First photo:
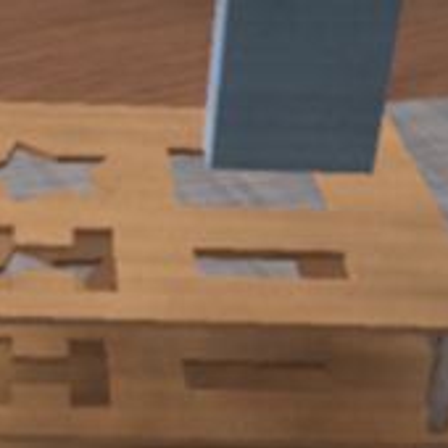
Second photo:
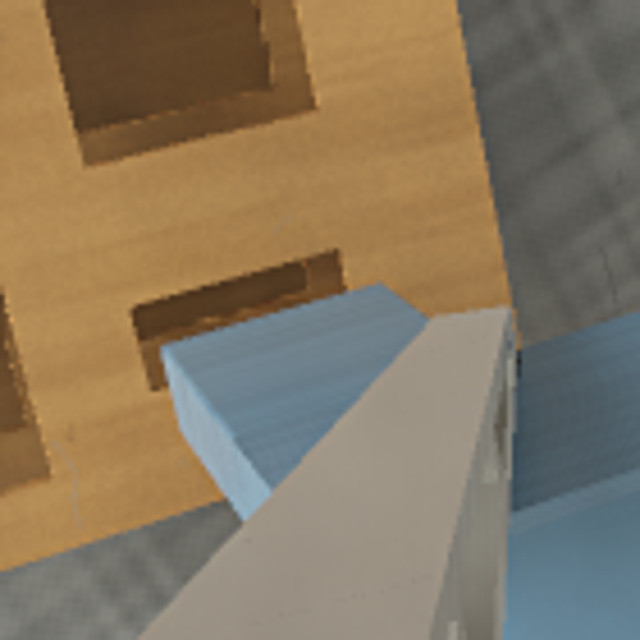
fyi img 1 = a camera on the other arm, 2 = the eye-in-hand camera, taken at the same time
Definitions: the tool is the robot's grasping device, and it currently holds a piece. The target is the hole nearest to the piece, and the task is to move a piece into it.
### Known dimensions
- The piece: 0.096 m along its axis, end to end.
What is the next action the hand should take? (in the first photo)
It's lined up and straight, so push it straight in.
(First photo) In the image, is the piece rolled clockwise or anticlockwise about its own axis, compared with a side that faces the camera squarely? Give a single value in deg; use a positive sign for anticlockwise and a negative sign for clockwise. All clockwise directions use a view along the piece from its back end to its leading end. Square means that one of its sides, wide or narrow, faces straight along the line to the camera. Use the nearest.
11
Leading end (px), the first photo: [287, 159]
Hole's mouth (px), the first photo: [272, 263]
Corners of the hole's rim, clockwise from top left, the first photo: [192, 247], [344, 251], [356, 279], [197, 275]
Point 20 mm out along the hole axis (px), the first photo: [288, 144]
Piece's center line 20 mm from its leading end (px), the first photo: [304, 28]
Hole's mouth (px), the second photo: [247, 319]
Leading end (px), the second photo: [284, 357]
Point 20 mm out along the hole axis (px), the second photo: [290, 362]
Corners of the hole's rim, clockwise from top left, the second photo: [128, 307], [341, 247], [358, 330], [150, 393]
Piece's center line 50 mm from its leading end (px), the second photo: [428, 503]
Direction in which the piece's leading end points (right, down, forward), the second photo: [-0.45, -0.19, 0.87]
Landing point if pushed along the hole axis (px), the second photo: [247, 319]
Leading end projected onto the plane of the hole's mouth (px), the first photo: [272, 263]
